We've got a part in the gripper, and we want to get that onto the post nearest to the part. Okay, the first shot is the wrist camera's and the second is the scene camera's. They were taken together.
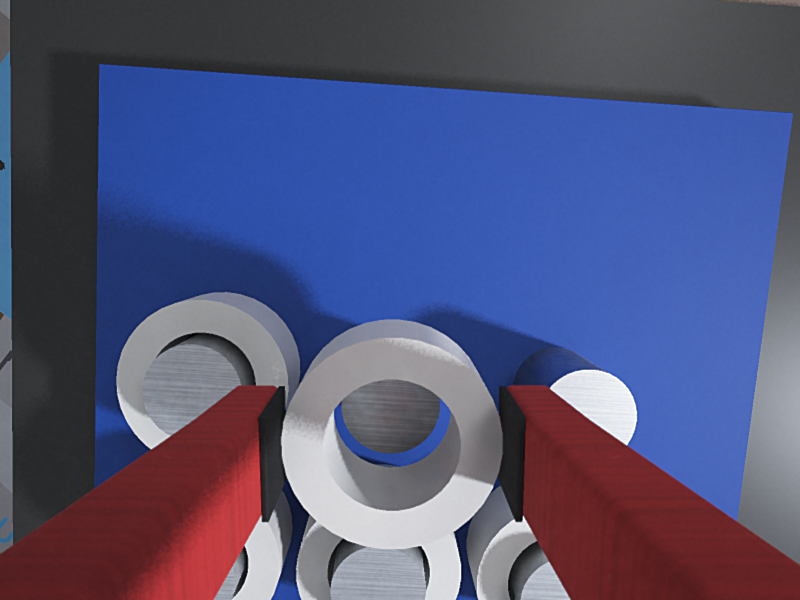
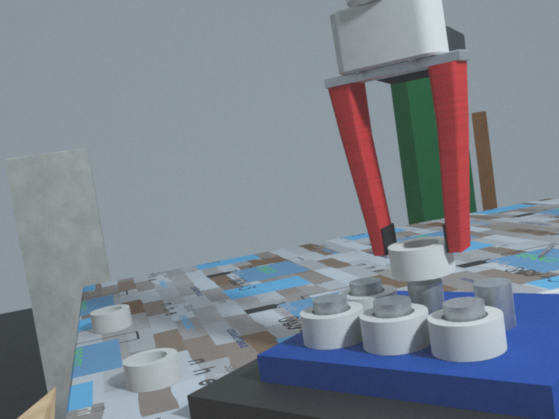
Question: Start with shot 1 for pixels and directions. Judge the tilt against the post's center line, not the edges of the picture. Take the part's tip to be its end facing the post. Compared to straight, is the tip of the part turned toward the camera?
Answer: Yes
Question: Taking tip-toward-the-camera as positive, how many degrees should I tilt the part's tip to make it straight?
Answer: -2 degrees
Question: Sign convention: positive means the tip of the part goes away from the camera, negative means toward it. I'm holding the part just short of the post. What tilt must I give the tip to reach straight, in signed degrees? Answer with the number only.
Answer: 2
